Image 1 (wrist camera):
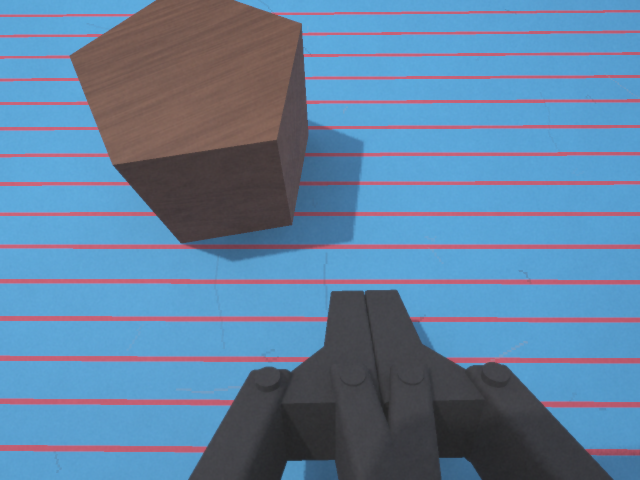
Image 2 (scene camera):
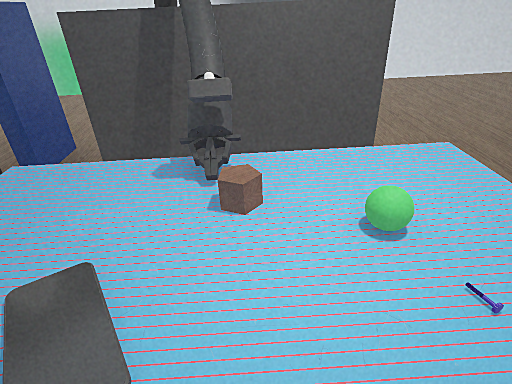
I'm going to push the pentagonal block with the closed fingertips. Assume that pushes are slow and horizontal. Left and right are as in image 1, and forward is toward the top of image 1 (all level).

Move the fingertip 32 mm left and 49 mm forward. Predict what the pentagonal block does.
It slides, and turns counterclockwise by about 5° (seen from above).

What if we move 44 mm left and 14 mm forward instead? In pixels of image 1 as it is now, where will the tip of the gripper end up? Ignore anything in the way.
(197, 265)

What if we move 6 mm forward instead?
(362, 292)

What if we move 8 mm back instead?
(364, 349)

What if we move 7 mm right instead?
(390, 316)

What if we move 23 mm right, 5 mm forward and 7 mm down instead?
(444, 304)

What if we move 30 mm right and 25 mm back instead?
(497, 427)
